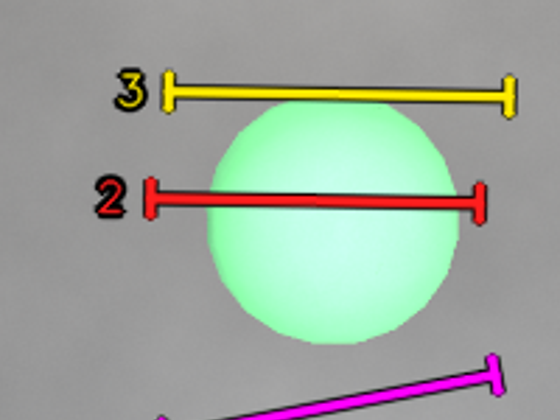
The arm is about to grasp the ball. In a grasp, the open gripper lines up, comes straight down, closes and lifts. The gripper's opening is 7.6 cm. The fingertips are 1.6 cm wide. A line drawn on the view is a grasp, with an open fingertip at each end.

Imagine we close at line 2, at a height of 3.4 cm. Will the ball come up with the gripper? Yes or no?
Yes
